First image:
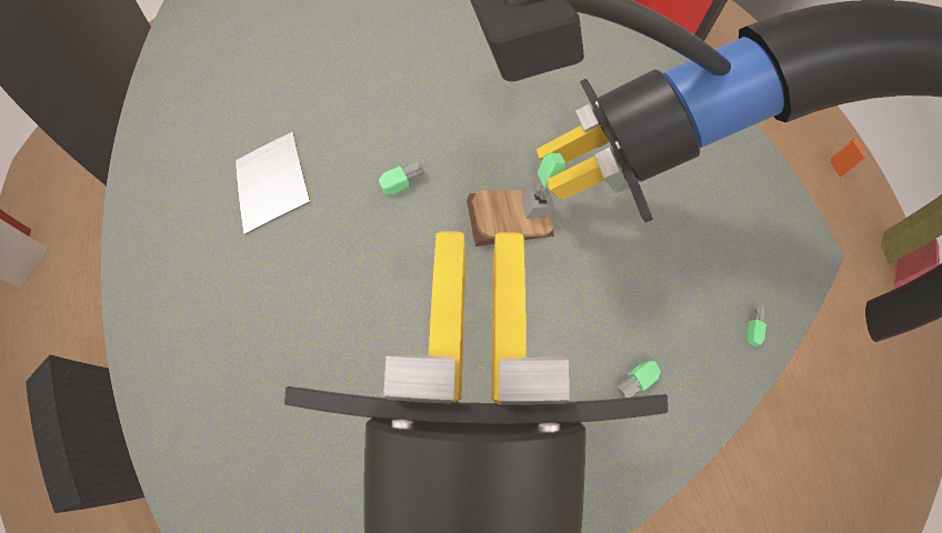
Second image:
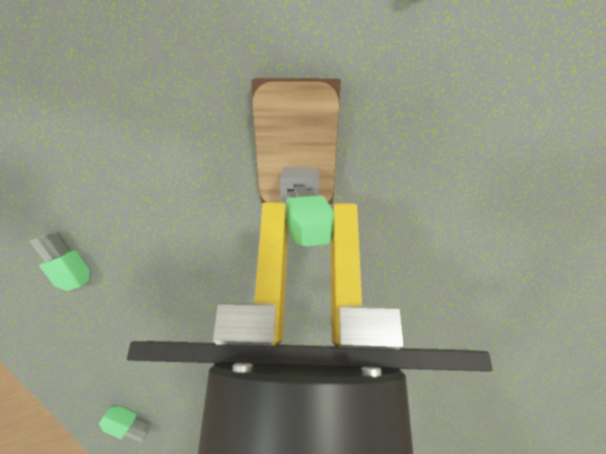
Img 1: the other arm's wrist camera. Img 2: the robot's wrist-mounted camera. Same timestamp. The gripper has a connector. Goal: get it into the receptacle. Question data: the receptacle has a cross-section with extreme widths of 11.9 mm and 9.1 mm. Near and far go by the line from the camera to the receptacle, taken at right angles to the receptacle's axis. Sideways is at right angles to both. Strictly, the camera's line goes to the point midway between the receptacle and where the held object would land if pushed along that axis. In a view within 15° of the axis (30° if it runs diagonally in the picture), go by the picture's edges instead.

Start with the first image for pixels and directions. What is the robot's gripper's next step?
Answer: Tilt the connector's tail end 9 degrees to the right and 8 degrees nearer to the camera, pivoting on its tip. Move the connector 1 mm to the right. Then push it straight in.
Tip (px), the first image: (542, 194)
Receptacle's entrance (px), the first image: (541, 197)
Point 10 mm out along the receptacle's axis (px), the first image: (546, 189)
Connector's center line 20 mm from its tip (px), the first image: (550, 175)
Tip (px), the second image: (299, 197)
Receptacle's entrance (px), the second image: (299, 195)
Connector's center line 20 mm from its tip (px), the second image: (307, 215)
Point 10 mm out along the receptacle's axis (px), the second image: (298, 204)
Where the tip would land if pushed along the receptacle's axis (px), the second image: (299, 194)
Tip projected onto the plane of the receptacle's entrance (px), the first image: (540, 196)
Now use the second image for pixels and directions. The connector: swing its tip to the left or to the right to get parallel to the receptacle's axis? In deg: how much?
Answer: Right, 12 degrees
